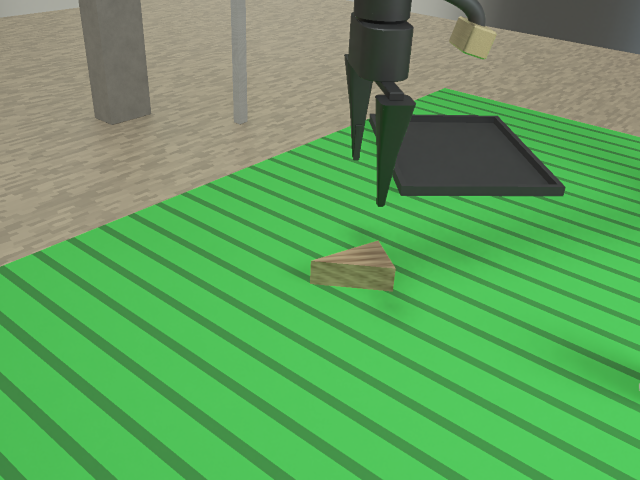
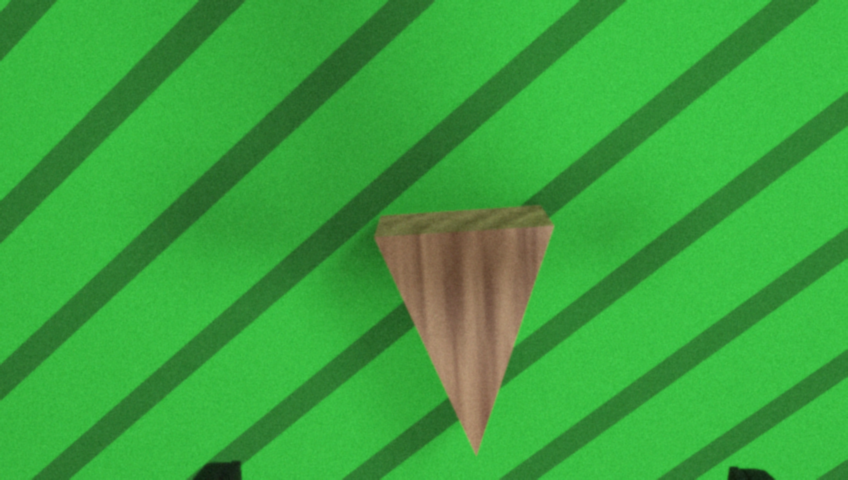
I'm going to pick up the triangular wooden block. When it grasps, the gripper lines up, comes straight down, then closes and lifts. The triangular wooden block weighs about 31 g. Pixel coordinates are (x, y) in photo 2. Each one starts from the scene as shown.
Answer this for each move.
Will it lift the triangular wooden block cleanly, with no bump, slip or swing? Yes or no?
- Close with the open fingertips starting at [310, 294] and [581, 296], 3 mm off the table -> Yes
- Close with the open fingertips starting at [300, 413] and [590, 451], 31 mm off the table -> No
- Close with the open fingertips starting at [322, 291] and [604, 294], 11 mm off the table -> Yes
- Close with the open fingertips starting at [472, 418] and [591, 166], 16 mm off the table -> No
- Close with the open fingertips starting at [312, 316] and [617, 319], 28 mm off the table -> No
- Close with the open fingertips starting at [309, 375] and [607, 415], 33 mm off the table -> No
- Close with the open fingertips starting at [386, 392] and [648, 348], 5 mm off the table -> Yes
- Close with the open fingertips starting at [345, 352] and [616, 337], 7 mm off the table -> Yes
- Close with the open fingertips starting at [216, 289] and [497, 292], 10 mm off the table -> No
